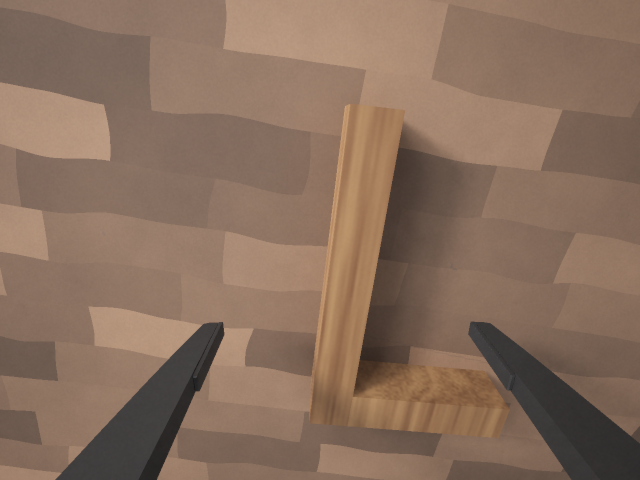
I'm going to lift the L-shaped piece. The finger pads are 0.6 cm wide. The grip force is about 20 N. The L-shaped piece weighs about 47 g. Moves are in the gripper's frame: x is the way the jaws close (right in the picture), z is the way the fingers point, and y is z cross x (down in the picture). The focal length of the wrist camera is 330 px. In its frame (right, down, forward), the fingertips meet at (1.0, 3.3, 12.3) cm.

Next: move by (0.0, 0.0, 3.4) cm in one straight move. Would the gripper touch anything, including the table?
Yes.

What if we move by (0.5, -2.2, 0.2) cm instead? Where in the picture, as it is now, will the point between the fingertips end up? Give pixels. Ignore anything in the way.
(361, 270)

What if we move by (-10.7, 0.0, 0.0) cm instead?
(57, 328)

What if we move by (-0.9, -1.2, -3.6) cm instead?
(324, 372)
